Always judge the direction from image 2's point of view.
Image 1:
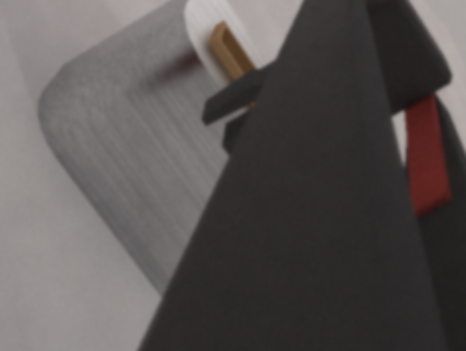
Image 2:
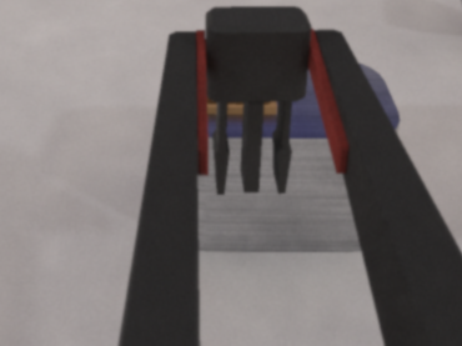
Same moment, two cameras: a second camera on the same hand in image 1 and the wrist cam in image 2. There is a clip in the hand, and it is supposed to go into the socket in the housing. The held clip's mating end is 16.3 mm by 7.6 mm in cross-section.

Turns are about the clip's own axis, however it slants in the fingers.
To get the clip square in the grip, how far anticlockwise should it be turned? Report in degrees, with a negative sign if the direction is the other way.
-2
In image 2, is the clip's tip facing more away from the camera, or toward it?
away
